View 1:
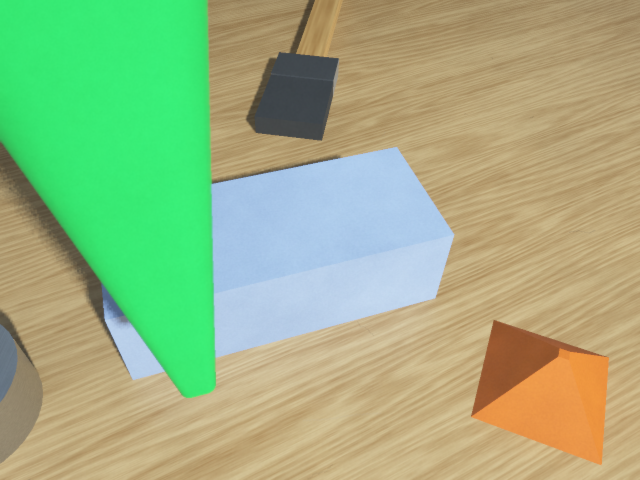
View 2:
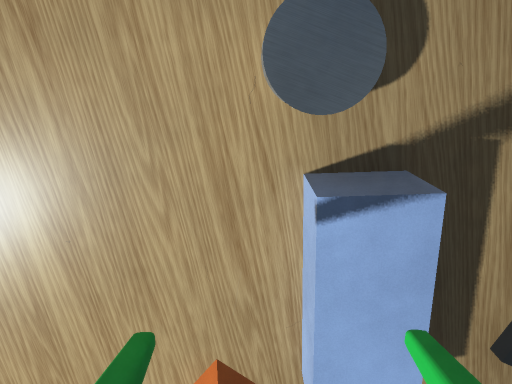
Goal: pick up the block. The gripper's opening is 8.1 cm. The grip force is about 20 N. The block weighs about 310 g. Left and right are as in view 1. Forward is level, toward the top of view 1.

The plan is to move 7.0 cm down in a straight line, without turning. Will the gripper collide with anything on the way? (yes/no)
yes
